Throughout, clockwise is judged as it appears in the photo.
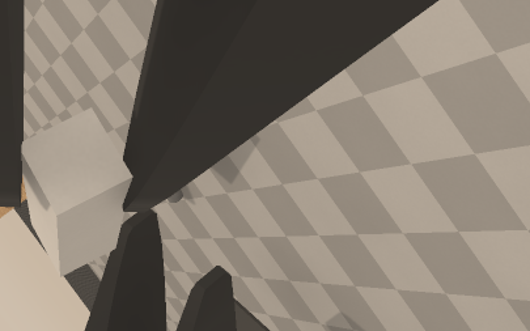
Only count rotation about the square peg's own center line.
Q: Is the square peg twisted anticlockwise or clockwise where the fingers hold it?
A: Anticlockwise
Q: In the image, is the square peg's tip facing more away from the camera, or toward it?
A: Away
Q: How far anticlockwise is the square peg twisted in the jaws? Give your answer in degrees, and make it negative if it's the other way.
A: 30
